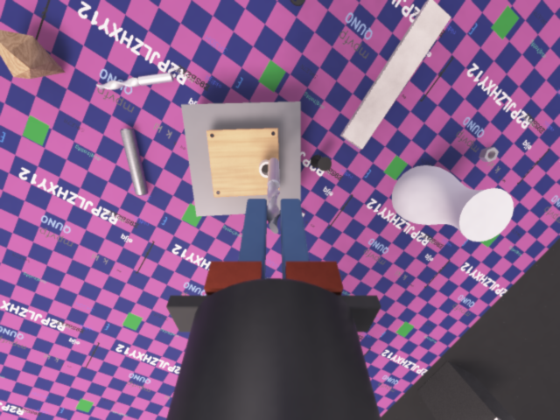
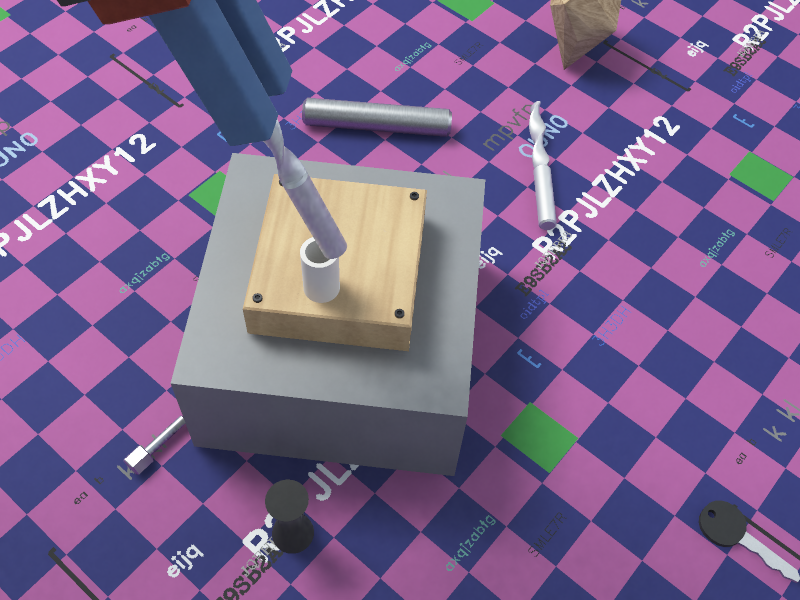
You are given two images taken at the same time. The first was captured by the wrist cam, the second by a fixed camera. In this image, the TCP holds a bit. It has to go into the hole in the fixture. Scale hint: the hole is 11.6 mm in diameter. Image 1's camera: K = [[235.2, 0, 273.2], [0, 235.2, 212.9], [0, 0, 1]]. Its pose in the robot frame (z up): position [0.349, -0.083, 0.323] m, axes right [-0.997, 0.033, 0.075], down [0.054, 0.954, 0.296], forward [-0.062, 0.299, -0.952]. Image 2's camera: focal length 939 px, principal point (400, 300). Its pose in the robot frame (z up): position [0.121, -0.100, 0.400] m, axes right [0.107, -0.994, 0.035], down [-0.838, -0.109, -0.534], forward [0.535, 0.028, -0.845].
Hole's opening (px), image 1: (267, 169)
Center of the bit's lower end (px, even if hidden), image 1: (273, 162)
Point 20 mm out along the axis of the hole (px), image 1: (268, 172)
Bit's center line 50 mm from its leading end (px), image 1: (273, 191)
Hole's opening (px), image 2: (319, 251)
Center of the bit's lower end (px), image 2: (336, 250)
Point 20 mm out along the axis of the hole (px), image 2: (317, 222)
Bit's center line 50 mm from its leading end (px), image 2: (284, 160)
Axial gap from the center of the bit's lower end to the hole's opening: 10.7 mm
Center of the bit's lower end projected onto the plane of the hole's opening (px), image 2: (336, 265)
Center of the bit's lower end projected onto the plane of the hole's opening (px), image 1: (272, 161)

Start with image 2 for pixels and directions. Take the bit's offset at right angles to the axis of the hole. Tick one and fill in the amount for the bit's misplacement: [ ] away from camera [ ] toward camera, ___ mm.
Toward camera, 7.5 mm

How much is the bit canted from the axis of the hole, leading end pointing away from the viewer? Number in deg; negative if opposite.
-9

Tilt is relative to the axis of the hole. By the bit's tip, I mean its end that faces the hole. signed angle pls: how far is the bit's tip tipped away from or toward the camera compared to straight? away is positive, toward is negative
-9°

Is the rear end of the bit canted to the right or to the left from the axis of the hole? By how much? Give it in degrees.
Left, 20°

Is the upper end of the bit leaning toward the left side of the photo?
Yes

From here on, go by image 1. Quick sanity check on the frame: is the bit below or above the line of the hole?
Above

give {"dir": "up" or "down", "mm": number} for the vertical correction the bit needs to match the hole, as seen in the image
{"dir": "down", "mm": 8.2}
